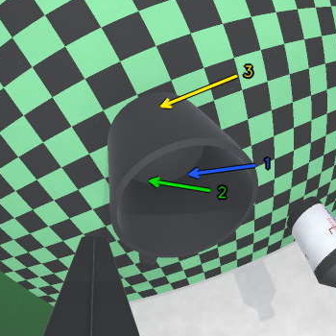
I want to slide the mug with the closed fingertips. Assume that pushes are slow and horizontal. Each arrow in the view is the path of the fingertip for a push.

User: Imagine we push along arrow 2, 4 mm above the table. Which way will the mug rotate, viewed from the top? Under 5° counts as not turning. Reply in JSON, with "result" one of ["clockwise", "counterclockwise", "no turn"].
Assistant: {"result": "clockwise"}
